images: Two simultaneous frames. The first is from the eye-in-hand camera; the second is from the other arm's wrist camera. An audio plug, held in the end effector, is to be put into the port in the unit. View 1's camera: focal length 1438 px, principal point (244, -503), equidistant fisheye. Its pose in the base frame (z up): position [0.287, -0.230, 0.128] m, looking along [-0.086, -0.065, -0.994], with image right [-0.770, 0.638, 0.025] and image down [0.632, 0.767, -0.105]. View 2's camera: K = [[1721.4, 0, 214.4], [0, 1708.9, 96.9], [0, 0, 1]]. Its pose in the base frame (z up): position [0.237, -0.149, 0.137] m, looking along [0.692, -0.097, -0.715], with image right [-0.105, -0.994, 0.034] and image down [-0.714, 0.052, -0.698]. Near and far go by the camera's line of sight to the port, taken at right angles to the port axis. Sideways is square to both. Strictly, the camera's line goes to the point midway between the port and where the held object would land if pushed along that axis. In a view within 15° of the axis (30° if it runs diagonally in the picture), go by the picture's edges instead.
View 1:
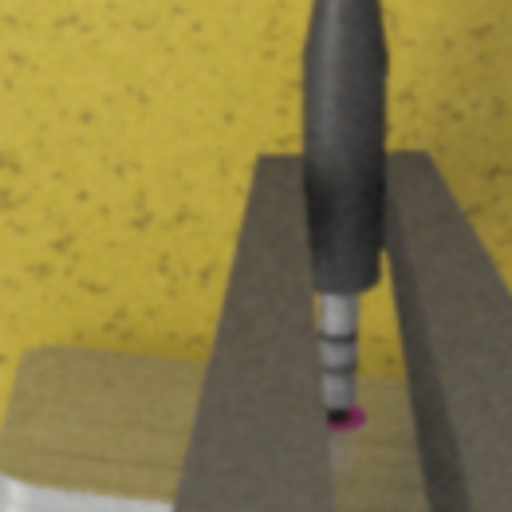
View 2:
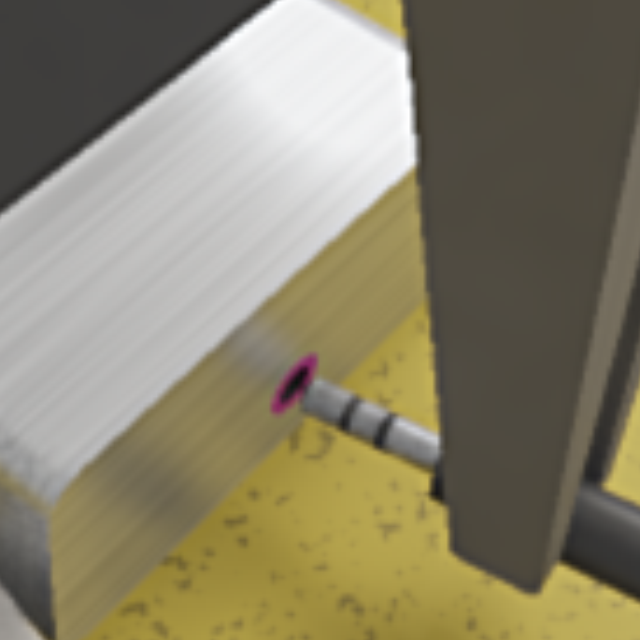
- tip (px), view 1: (336, 401)
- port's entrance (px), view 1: (330, 414)
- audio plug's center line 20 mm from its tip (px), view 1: (342, 217)
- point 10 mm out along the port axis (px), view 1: (347, 321)
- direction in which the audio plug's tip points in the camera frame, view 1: [0.00, 1.00, 0.00]
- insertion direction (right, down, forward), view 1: [-0.13, 0.99, -0.11]
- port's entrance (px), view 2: (294, 384)
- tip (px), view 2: (307, 393)
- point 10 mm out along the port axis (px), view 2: (384, 448)
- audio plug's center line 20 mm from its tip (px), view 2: (513, 492)
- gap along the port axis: 2 mm
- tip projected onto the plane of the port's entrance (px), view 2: (293, 383)
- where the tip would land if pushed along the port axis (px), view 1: (334, 416)
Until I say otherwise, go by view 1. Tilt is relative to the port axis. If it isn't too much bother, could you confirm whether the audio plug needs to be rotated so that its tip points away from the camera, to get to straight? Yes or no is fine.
No
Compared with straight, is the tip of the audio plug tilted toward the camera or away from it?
The tip is tilted 7° away from the camera.
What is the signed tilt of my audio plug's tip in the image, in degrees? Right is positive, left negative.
6°
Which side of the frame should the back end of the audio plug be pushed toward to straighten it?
Right
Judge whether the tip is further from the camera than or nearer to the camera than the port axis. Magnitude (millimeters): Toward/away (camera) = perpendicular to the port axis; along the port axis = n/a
0 mm
